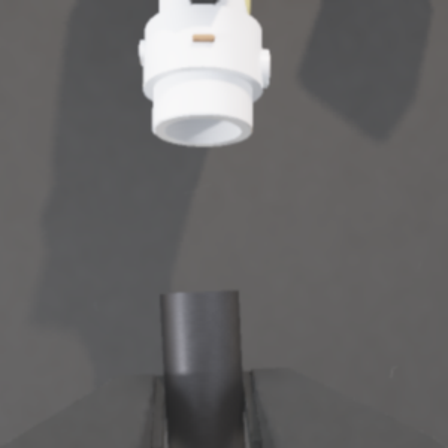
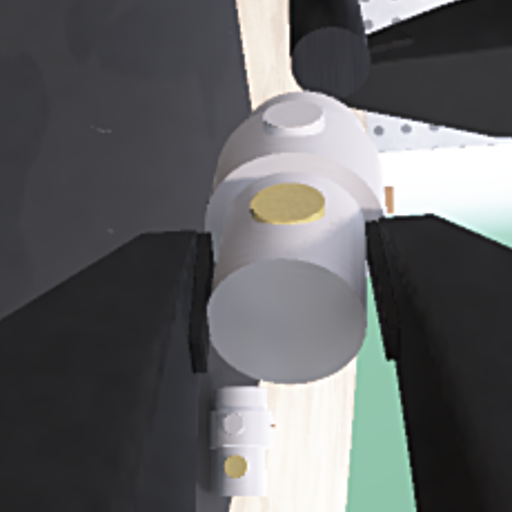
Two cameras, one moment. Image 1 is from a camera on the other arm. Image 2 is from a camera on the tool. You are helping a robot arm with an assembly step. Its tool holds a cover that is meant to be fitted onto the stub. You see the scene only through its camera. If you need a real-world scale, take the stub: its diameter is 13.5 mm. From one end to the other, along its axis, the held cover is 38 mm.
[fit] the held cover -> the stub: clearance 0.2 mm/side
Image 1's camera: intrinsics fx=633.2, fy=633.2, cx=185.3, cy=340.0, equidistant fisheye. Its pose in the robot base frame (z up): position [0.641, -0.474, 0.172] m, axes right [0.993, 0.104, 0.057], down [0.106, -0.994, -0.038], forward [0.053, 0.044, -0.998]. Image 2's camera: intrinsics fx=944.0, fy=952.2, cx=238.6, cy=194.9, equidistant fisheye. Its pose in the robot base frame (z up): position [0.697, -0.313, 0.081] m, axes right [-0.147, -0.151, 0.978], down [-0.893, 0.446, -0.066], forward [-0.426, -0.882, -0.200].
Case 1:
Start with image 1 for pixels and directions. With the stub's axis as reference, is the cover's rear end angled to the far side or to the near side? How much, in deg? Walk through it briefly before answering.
Leading end at (202, 131)
20 mm back along its center line: (203, 35)
If it were straight, that would be at (196, 32)
The difference has a component of 2.9 px to the far side
At about 2.09 px/mm, that's 2.9 / 2.09 = 1.4 mm
Its rear end leans asin(1.4 / 20) = 4° that way, so its leading end points to the near side
Answer: far side, 4 degrees
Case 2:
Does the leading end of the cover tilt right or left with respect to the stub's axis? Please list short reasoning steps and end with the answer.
Leading end at (202, 131)
20 mm back along its center line: (203, 35)
If it were straight, that would be at (196, 32)
The difference has a component of 6.8 px right
At about 5.31 px/mm, that's 6.8 / 5.31 = 1.3 mm
Its rear end leans asin(1.3 / 20) = 4° that way, so its leading end points left
Answer: left
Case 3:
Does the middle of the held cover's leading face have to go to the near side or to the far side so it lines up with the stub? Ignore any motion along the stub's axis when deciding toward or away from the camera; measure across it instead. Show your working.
Image 1: leading end at (202, 131), stub at (199, 292)
Image 2: leading end at (303, 149), stub at (330, 64)
Let g be the gap along the axis, d the offset away from image 1's camera, and s the offset to the right in image 1
s ≈ 2.1 mm
In image 1 it looks 29.2 mm out along the axis: 1.0 g - 0.01 d = 29.2
In image 2 it looks -5.1 mm across the axis (right is positive): -1.0 d + 0.07 s = -5.1
Solving: g = 29.3 mm, d = 5.2 mm
Answer: near side
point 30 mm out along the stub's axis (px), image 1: (189, 120)
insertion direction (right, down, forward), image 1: [0.05, 1.00, 0.06]
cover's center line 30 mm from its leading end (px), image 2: (290, 280)
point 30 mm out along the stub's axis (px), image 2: (341, 163)
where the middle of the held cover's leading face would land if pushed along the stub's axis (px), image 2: (298, 54)
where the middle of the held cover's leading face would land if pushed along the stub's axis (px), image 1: (211, 292)
